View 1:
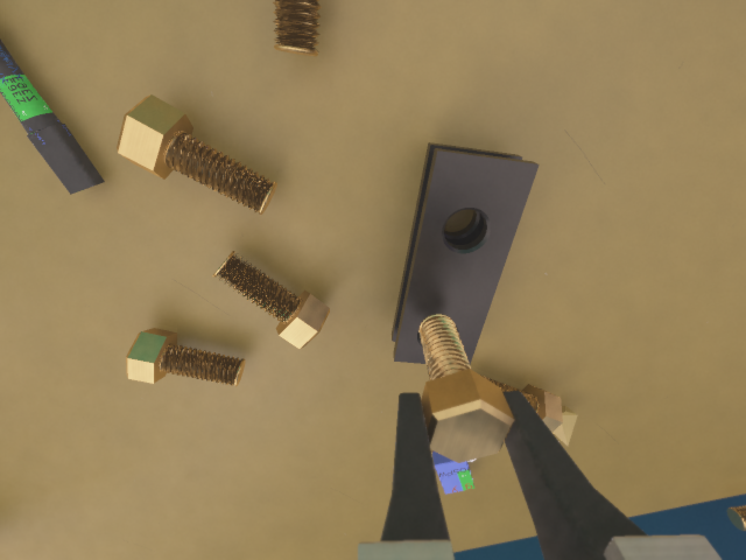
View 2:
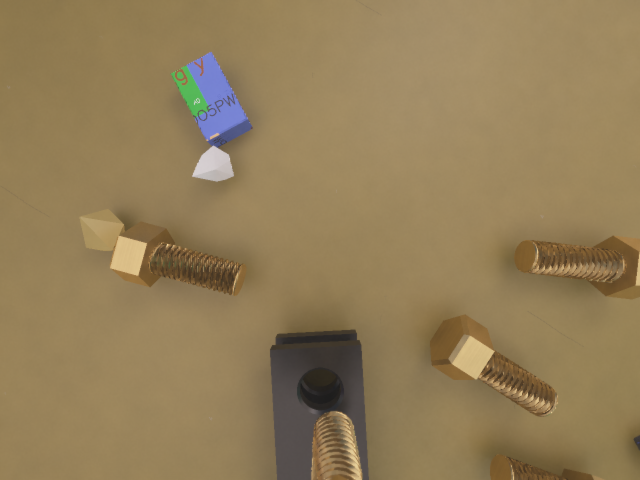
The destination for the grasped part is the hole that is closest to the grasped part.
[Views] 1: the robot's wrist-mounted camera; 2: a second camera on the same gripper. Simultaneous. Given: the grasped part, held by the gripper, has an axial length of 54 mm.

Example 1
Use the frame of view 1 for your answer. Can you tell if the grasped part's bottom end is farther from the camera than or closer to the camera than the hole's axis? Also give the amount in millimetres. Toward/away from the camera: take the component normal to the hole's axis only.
closer, 11.6 mm
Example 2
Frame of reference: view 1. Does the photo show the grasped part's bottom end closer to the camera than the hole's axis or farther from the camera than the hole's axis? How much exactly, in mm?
closer, 11.6 mm
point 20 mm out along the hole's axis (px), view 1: (446, 364)
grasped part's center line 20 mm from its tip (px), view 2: (336, 469)
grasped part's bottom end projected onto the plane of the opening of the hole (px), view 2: (332, 416)
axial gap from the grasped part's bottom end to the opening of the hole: 9.1 mm
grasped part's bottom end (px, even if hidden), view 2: (333, 430)
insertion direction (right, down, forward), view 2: [0.00, 0.00, 1.00]
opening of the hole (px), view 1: (437, 335)
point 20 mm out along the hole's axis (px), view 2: (320, 420)
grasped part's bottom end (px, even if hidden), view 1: (436, 327)
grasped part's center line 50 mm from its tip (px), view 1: (465, 425)
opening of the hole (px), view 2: (320, 391)
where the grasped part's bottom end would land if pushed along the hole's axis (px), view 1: (433, 315)
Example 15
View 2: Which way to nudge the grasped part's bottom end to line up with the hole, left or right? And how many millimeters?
left, 4.7 mm
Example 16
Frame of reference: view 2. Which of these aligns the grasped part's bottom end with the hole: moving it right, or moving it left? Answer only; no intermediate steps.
left
